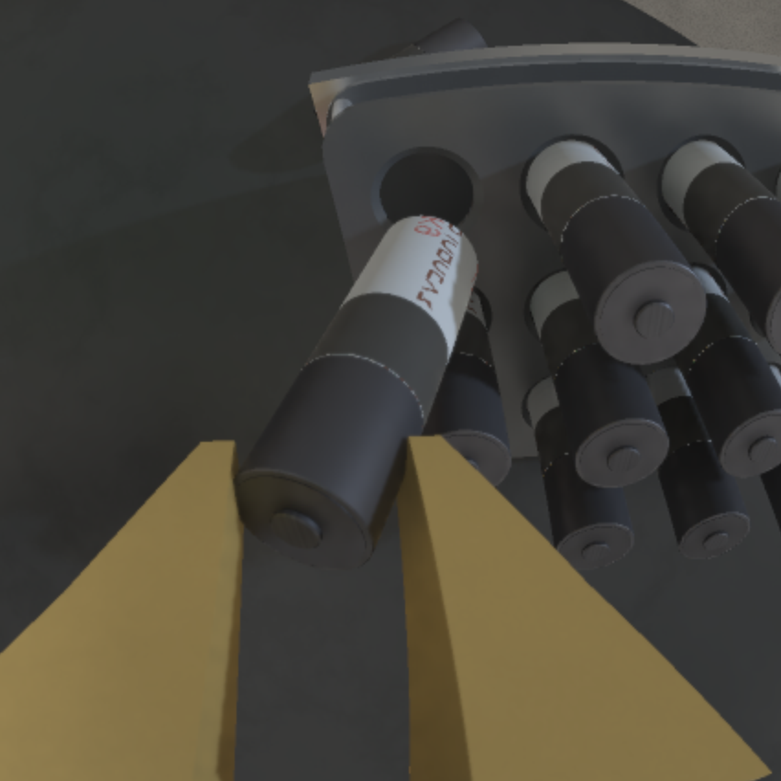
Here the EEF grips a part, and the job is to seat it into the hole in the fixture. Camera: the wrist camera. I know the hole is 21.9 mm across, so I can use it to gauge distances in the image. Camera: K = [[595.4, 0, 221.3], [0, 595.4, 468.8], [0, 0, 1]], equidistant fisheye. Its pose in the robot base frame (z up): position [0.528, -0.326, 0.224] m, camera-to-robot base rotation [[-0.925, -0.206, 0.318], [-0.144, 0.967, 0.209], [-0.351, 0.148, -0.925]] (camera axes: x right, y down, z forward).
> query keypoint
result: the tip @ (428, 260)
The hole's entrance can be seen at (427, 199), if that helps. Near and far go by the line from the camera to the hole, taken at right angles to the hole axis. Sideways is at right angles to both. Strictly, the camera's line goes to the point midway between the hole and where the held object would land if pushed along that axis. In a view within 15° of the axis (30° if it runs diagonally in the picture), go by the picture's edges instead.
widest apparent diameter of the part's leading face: 100 px
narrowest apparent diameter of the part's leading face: 82 px
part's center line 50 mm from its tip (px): (351, 422)
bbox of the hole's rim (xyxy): [379, 154, 475, 240]
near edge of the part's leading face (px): (420, 215)
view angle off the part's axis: 32.3 deg
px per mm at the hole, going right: 4.3
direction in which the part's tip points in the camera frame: [0.47, -0.72, 0.51]
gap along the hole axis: 17 mm
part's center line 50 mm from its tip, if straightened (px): (451, 436)
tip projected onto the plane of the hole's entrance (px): (422, 223)
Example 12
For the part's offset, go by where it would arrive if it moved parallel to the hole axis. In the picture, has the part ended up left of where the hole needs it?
Yes
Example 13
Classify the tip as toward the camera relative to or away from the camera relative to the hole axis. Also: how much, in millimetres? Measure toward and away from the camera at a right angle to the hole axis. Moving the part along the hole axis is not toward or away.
away, 6 mm
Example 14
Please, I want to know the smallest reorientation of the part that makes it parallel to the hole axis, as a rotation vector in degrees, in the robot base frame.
[1, -13, 12]
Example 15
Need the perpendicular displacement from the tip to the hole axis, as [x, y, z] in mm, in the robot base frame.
[-0.8, -4.9, 4.1]
